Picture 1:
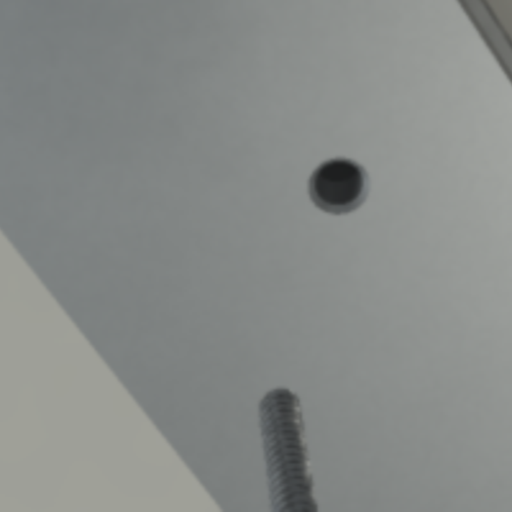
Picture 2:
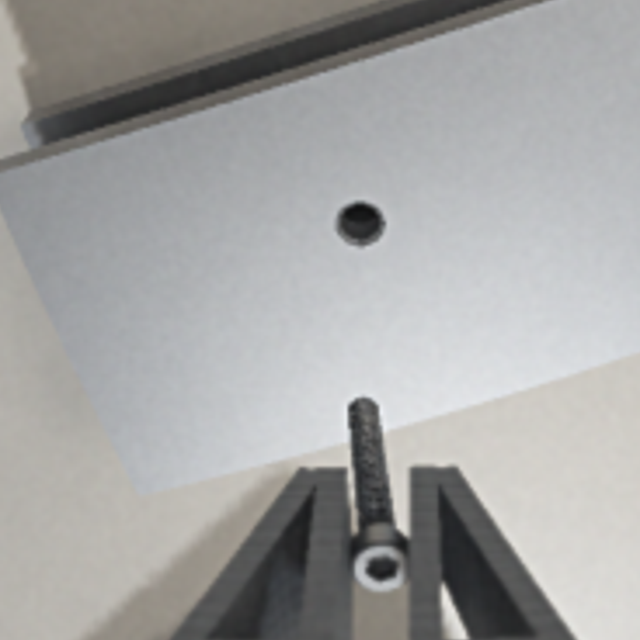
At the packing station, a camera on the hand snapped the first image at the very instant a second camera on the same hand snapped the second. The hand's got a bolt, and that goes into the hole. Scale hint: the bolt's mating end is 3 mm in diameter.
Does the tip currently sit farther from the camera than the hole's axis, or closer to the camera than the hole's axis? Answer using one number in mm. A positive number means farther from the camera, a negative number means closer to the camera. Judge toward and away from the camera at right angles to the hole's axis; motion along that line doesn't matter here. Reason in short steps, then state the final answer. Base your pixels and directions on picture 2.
Picture 2: tip at (363,410), hole at (360,224)
Picture 1: tip at (278,404), hole at (339,186)
Let g be the gap along the axis, d the offset away from picture 2's camera, and s the offset to the right in picture 2
s ≈ 0.2 mm
In picture 2 it looks 17.1 mm out along the axis: 0.41 g + 0.91 d = 17.1
In picture 1 it looks -5.2 mm across the axis (right is positive): -0.99 d + 0.16 s = -5.2
Solving: g = 30.0 mm, d = 5.3 mm
Answer: 5.3
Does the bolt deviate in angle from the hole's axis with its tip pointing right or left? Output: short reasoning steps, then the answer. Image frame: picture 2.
Tip at (363,410)
20 mm back along its center line: (376,523)
If it were straight, that would be at (364,541)
The difference has a component of 11.9 px right
At about 13.02 px/mm, that's 11.9 / 13.02 = 0.9 mm
Its back end leans asin(0.9 / 20) = 3° that way, so its tip points left
Answer: left
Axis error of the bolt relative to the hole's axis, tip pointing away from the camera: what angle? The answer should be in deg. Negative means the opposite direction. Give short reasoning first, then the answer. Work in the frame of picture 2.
If it were straight, the bolt would be seen about 32° from end-on
It's seen about 27° from end-on
Its back end leans 32 - 27 = 5° closer to the camera, so its tip points farther from the camera
Answer: 5
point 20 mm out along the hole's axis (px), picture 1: (347,308)
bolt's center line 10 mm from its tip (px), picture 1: (292,498)
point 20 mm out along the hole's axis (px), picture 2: (360,308)
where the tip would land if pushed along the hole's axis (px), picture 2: (362,267)
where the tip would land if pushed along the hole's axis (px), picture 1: (280,202)
